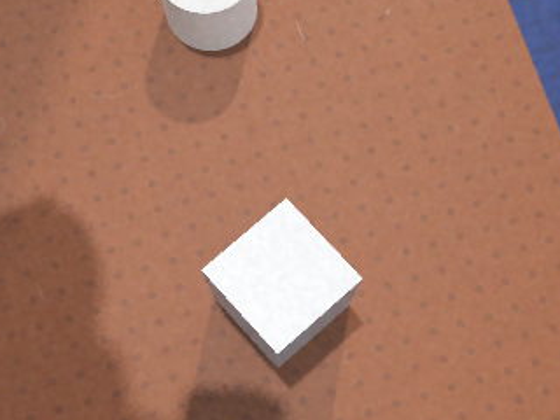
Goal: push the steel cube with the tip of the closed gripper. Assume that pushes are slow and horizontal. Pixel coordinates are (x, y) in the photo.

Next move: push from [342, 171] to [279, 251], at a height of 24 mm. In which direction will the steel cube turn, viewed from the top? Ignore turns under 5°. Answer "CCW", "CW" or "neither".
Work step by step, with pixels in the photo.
In the photo, it goes mostly down.
The center of mass is at [281, 288].
The push's line passes left of the center of mass.
Pushing down, left of the center of mass, turns it counterclockwise.
Answer: CCW
